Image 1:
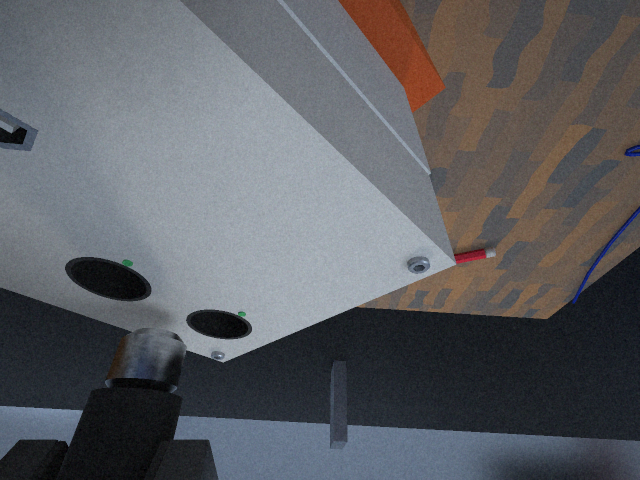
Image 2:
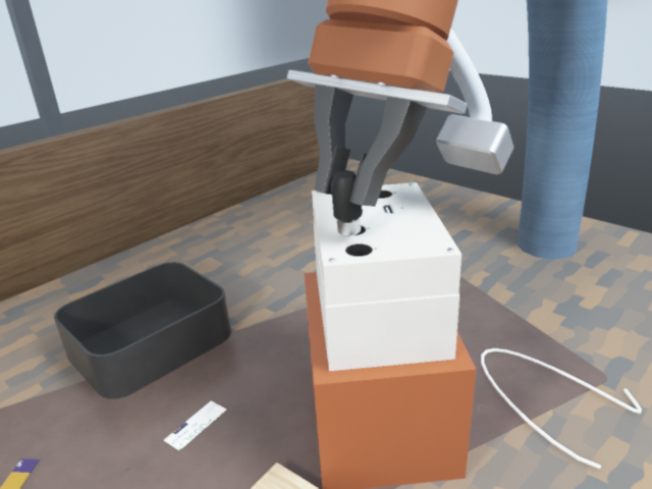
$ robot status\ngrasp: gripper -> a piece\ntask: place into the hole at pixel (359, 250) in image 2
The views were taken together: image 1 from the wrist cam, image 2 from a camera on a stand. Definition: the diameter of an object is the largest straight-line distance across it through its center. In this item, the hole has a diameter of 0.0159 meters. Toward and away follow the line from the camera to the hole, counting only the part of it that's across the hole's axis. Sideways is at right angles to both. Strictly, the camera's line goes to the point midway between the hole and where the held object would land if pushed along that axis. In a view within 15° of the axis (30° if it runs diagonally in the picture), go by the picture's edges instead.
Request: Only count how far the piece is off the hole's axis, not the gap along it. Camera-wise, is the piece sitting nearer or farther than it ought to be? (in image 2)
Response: farther

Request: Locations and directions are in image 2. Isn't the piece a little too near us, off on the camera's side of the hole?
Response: No

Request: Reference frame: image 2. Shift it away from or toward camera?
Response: Toward

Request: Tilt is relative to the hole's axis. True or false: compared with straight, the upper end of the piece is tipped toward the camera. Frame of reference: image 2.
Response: True

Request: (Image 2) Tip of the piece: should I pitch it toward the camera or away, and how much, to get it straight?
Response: Toward, 5°

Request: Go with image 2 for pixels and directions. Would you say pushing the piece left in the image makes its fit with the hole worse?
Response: Yes

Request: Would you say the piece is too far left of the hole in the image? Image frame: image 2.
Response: Yes
